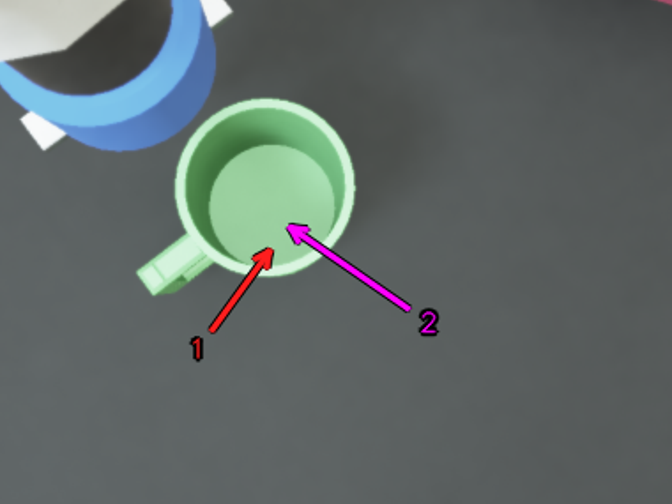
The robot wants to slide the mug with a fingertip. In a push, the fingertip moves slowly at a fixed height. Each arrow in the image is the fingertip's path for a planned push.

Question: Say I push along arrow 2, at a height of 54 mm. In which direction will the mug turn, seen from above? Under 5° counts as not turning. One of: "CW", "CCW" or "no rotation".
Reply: no rotation
